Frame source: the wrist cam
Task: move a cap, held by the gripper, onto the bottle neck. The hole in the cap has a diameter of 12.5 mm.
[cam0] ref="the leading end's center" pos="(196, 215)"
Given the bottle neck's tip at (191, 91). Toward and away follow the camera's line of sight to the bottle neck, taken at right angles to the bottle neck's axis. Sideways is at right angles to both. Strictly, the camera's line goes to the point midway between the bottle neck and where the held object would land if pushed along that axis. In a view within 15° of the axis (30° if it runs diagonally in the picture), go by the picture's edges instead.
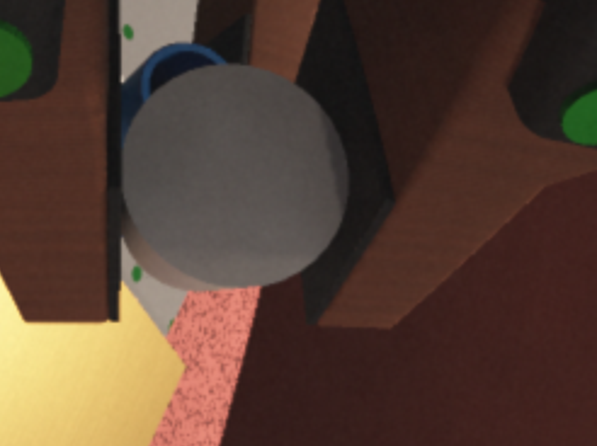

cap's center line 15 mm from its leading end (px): (217, 194)
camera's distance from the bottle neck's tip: 8.0 cm
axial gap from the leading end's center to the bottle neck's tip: 2.3 mm
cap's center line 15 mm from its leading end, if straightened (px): (263, 195)
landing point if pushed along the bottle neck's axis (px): (188, 217)
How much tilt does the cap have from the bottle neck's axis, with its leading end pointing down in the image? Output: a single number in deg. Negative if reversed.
8
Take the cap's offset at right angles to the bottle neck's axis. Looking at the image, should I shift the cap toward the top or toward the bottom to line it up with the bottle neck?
Shift it toward the top of the image.
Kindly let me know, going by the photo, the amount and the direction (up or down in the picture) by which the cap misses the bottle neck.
Down, 12.2 mm
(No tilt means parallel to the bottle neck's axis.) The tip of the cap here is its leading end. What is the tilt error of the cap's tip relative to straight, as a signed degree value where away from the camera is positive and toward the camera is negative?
+14°
